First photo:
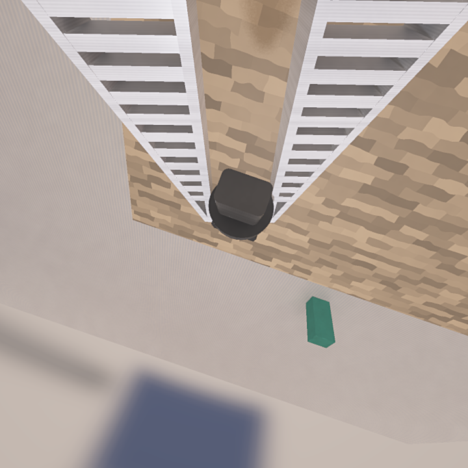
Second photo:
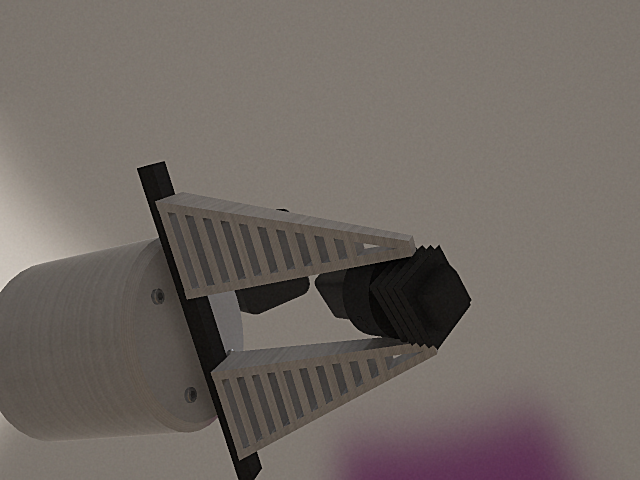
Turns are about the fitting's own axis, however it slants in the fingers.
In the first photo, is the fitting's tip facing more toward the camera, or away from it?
away

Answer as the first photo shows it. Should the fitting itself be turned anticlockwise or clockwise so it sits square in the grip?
anticlockwise

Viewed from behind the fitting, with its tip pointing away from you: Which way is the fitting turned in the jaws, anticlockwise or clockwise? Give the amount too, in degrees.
19° clockwise
